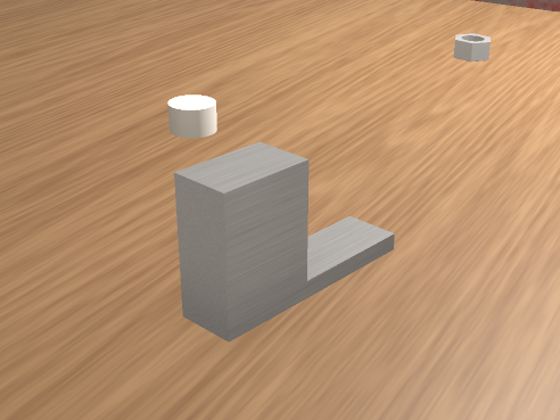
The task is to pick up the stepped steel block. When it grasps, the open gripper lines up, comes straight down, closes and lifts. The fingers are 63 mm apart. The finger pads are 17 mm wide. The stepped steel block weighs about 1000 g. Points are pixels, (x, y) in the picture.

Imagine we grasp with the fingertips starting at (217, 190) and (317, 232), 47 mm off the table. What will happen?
It's held firmly, and lifts cleanly.
